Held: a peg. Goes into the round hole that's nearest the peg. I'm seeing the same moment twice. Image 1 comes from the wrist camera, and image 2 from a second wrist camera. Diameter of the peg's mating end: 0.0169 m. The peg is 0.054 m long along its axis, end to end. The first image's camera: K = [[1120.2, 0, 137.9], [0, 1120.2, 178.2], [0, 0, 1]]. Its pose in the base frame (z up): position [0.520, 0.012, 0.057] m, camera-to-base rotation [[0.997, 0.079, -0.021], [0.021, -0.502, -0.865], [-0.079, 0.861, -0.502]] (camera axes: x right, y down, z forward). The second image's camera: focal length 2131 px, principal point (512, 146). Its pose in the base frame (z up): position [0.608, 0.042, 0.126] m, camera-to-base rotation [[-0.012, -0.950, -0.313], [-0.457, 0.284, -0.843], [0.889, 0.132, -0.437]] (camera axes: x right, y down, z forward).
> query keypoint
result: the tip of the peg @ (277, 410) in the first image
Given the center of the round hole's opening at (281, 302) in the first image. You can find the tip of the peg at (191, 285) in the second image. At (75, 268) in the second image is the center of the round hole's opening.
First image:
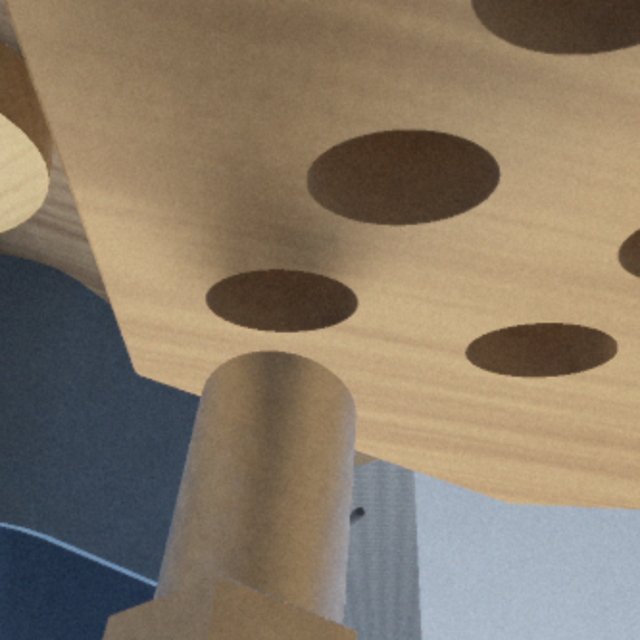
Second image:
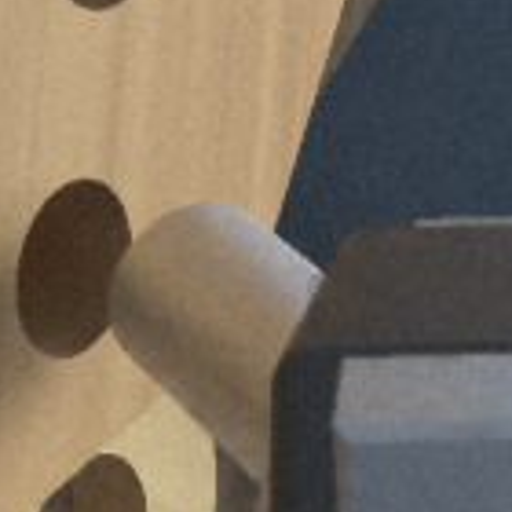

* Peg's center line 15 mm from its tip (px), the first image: (261, 517)
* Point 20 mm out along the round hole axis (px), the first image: (278, 478)
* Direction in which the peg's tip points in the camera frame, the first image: [0.21, -0.53, 0.82]
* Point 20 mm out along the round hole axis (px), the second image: (254, 303)
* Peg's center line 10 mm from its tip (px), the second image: (245, 334)
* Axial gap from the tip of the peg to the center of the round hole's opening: 12.3 mm
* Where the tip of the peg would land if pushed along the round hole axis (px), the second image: (84, 264)
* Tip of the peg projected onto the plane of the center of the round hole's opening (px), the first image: (279, 307)
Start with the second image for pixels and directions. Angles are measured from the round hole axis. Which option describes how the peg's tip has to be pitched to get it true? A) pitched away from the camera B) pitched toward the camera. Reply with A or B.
B
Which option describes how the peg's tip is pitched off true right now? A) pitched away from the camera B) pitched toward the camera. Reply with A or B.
A
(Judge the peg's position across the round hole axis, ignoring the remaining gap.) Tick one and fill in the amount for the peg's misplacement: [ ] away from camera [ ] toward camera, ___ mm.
Away from camera, 1.1 mm
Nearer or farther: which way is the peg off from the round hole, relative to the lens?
Farther
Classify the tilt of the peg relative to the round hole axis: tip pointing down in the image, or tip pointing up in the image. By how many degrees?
19 degrees up
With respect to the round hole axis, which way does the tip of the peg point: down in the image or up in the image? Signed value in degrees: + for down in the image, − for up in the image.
-19
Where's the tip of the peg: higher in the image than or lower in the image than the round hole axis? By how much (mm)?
0.5 mm higher
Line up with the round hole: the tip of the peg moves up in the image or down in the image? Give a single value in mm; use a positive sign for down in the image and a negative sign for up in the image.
0.5
